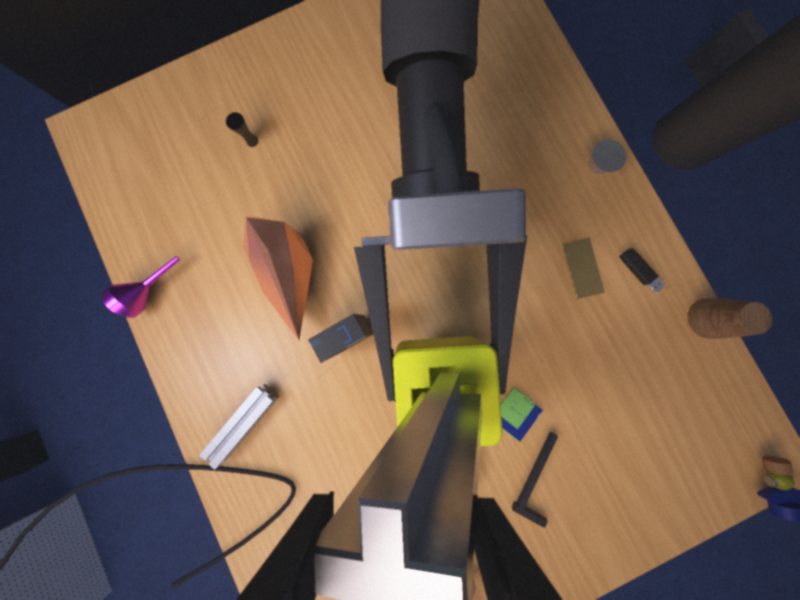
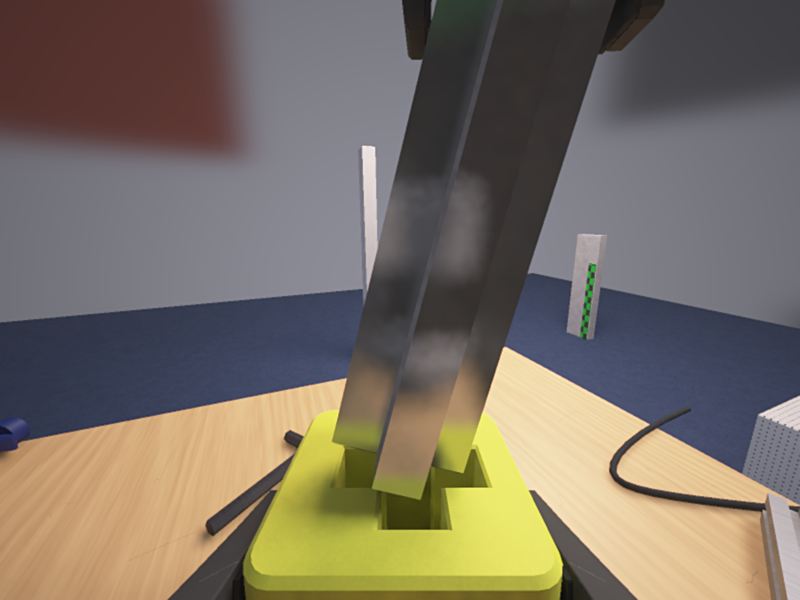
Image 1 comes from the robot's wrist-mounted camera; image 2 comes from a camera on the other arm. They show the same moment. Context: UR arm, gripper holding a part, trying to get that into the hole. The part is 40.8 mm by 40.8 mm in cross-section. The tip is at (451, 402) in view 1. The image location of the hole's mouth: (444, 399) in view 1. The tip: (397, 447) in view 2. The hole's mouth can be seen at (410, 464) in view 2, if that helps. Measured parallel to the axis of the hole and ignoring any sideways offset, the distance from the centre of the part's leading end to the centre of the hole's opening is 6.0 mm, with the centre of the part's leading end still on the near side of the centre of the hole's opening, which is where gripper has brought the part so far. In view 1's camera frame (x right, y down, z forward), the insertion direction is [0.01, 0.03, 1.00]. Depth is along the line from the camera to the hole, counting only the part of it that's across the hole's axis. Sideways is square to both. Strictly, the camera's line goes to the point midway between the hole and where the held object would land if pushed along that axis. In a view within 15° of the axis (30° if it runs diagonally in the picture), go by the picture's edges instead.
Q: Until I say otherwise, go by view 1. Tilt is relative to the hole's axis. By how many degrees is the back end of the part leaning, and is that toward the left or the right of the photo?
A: 13°, toward the left.
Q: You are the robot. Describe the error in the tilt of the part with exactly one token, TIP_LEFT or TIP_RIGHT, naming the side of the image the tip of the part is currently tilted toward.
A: TIP_RIGHT
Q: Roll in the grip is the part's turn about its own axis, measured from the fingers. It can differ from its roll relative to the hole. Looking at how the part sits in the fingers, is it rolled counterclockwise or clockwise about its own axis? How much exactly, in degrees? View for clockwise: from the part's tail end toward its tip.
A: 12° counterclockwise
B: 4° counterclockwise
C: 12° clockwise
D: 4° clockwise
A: B
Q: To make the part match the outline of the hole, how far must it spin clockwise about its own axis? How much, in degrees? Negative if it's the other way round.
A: -1
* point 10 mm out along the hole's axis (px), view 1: (446, 404)
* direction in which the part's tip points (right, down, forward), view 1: [0.26, 0.02, 0.97]
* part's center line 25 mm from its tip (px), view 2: (417, 376)
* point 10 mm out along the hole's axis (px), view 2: (410, 436)
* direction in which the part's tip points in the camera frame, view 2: [-0.25, 0.95, 0.17]
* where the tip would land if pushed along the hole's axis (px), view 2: (397, 464)
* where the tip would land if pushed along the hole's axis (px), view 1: (450, 399)
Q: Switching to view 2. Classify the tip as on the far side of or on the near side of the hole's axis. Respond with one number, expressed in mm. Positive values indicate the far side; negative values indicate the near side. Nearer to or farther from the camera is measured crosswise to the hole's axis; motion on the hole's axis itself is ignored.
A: 0.0
